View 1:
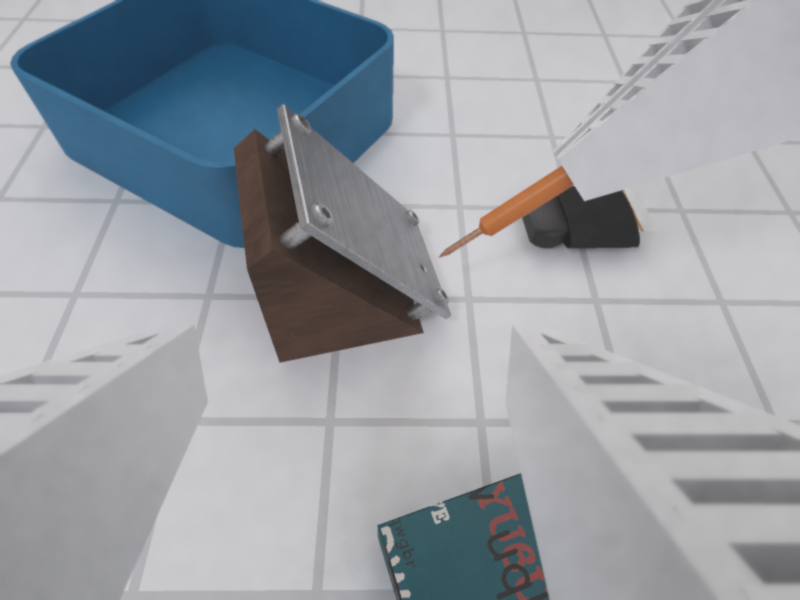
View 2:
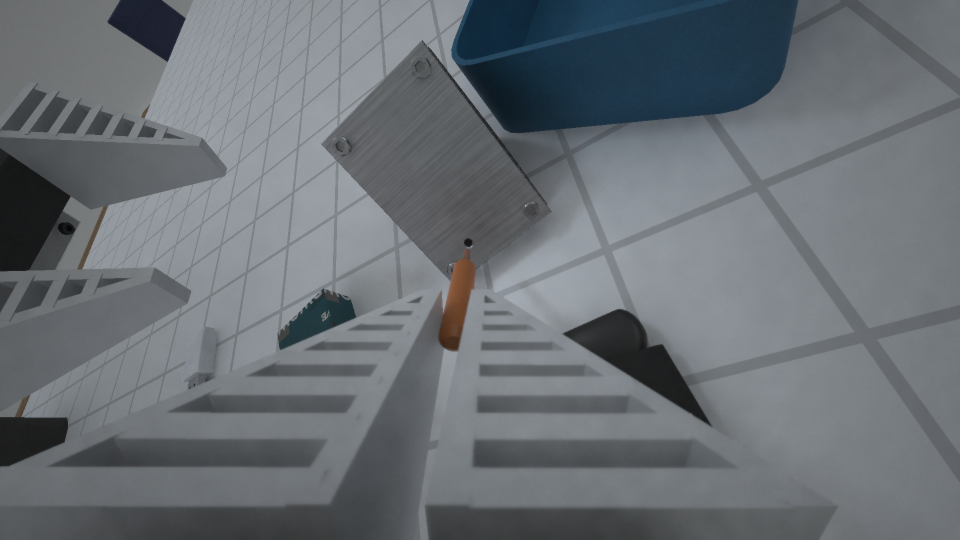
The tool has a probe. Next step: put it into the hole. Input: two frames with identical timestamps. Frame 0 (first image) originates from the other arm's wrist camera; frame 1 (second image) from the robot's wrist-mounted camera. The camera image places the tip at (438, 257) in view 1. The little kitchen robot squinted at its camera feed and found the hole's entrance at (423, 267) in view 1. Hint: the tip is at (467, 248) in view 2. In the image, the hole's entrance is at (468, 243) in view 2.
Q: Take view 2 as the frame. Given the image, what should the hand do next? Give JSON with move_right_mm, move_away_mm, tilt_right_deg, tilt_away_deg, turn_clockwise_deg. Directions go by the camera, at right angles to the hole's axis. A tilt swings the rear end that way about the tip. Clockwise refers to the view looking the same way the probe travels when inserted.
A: {"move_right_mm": -0.2, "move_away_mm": 0.0, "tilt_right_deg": -1, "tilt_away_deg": 0, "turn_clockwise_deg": 0}
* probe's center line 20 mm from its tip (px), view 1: (488, 225)
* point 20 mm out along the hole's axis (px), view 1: (471, 236)
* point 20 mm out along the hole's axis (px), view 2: (464, 262)
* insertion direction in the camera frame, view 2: [0.00, -0.40, 0.92]
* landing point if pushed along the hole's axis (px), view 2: (468, 243)
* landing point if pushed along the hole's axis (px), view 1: (423, 267)
